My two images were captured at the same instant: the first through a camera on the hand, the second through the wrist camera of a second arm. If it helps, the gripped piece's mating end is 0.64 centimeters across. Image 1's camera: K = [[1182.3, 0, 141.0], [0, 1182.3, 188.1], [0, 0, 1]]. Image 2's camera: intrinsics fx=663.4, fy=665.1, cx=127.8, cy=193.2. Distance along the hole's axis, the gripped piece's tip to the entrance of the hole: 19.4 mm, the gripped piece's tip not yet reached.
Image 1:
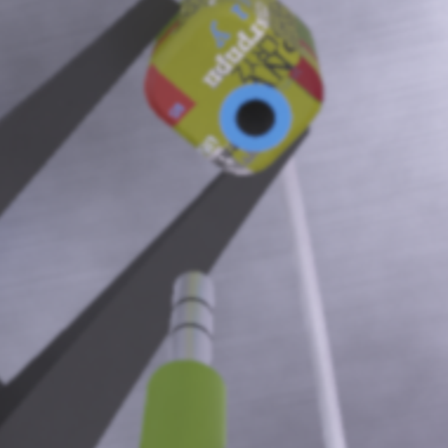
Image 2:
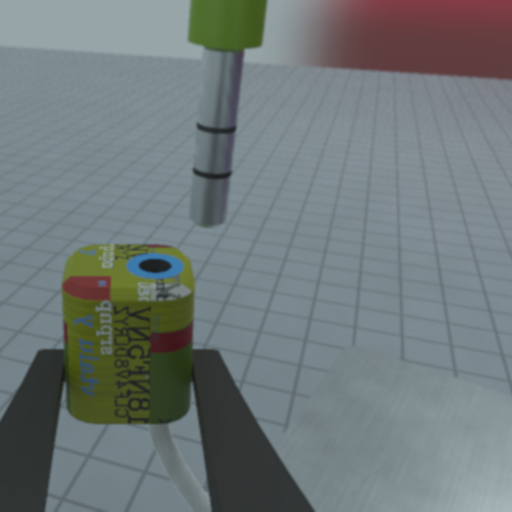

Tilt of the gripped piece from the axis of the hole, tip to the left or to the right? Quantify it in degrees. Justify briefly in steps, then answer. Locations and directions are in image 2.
Tip at (207, 222)
30 mm back along its center line: (224, 42)
If it were straight, that would be at (215, 40)
The difference has a component of 9.1 px to the right
At about 6.61 px/mm, that's 9.1 / 6.61 = 1.4 mm
Its rear end leans asin(1.4 / 30) = 3° that way, so its tip points to the left
=> Left, 3 deg
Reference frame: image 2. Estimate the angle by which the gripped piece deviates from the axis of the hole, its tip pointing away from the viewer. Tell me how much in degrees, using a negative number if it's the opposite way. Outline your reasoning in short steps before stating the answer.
Tip at (207, 222)
30 mm back along its center line: (224, 42)
If it were straight, that would be at (215, 40)
The difference has a component of 1.1 px toward the viewer
At about 0.87 px/mm, that's 1.1 / 0.87 = 1.3 mm
Its rear end leans asin(1.3 / 30) = 2° that way, so its tip points away from the viewer
=> +2
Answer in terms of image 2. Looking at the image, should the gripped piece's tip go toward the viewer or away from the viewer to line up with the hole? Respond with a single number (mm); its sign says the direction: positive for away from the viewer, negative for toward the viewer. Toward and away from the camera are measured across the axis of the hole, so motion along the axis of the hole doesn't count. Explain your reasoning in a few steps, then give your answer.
Image 2: tip at (207, 222), hole at (155, 265)
Image 1: tip at (194, 285), hole at (255, 117)
Let g be the gap along the axis, d the offset away from image 2's camera, and s the offset to the right in image 2
s ≈ 9.5 mm
In image 2 it looks 7.4 mm out along the axis: 0.9 g + 0.44 d - 0.02 s = 7.4
In image 1 it looks 27.1 mm out along the axis: 0.32 g - 0.63 d + 0.71 s = 27.1
Solving: g = 19.4 mm, d = -22.5 mm
=> +22.5
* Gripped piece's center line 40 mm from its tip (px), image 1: (183, 436)
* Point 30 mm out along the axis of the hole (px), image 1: (257, 182)
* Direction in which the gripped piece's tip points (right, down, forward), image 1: [0.08, -0.43, 0.90]
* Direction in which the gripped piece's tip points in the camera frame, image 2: [-0.04, 0.92, 0.38]
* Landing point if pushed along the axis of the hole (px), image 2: (202, 323)
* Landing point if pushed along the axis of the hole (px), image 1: (198, 237)
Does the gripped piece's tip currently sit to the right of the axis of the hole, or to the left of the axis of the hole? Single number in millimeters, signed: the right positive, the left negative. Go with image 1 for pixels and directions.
-9.1
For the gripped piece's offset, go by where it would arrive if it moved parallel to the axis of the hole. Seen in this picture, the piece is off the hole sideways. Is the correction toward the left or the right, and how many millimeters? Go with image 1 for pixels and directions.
Toward the right, 9.1 mm
